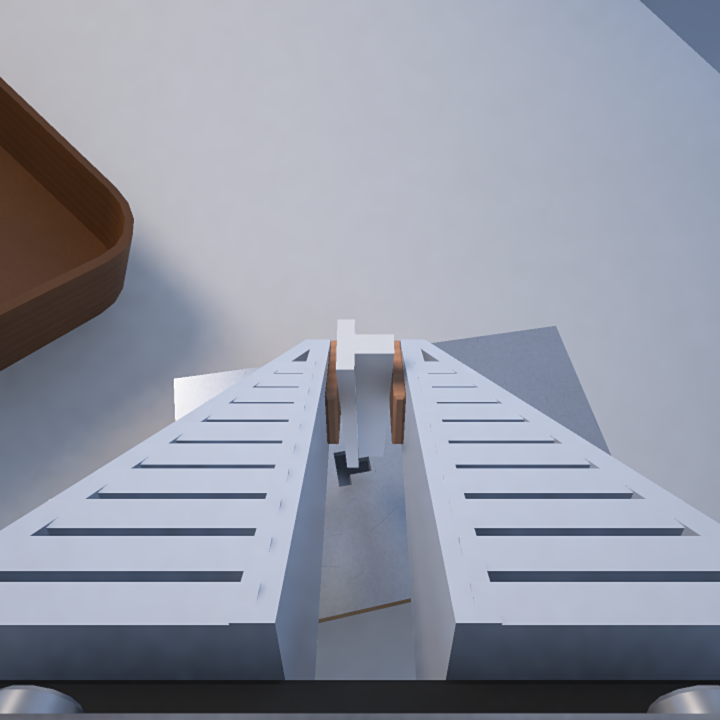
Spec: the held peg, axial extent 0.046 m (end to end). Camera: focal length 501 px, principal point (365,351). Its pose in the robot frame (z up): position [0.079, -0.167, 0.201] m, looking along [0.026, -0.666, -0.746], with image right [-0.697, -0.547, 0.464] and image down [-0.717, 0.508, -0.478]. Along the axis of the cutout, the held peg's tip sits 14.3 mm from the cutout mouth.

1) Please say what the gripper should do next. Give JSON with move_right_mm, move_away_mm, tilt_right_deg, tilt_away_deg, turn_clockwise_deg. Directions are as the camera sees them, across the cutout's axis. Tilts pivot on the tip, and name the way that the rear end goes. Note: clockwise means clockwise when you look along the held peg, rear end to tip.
{"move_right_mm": -1.6, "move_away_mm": -0.3, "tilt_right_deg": 5, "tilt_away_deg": 0, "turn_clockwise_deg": -11}
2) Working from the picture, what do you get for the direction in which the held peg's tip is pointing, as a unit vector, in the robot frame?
[-0.32, -0.34, -0.88]
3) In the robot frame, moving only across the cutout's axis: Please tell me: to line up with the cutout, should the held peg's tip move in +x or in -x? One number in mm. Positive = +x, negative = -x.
1.2
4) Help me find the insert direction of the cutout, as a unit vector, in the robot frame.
[-0.25, -0.30, -0.92]
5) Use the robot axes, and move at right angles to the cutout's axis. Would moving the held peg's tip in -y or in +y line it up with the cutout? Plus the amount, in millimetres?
+y, 0.8 mm
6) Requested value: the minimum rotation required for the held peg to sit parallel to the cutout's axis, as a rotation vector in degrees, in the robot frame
[3, -4, 1]
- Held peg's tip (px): (365,449)
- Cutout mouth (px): (353,466)
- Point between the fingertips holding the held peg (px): (365,362)
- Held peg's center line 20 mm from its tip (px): (365,415)
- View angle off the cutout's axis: 15°
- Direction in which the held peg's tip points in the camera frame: [0.00, 0.48, 0.88]
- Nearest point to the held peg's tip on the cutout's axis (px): (357,449)
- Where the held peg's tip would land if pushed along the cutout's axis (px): (360,467)
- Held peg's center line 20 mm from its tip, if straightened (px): (375,416)
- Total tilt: 5°
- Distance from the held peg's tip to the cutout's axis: 1.6 mm
